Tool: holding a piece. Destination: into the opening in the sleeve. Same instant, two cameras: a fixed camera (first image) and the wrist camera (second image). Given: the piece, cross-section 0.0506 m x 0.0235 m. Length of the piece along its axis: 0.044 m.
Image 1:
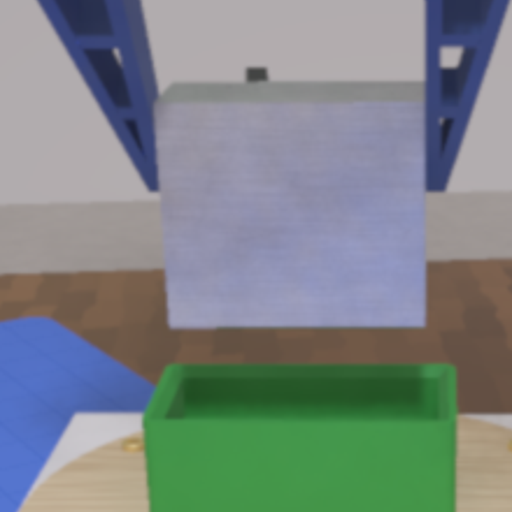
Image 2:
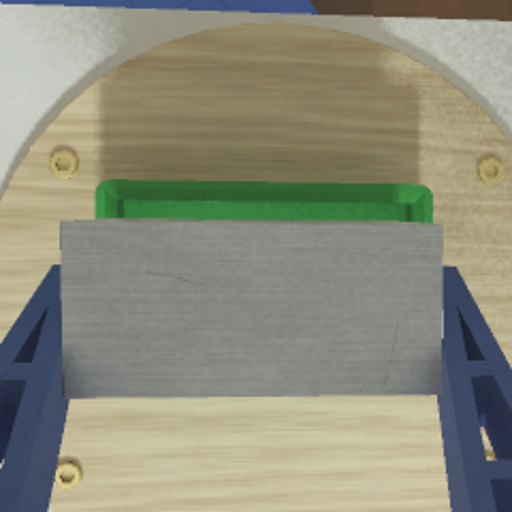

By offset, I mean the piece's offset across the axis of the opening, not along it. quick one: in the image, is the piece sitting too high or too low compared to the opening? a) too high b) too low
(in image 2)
b
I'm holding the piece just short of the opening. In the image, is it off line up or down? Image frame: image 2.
down
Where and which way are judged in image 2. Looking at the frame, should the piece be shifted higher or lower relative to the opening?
Higher
